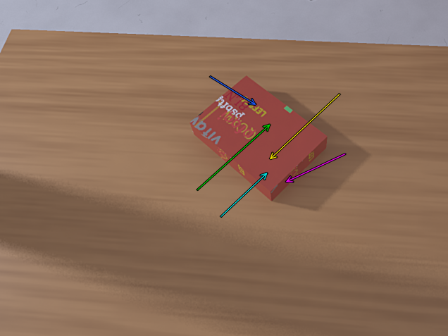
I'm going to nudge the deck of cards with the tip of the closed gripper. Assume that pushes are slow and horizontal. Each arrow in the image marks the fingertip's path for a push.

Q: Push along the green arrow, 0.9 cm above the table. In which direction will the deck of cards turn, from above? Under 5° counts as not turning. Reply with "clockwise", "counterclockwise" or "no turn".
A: no turn
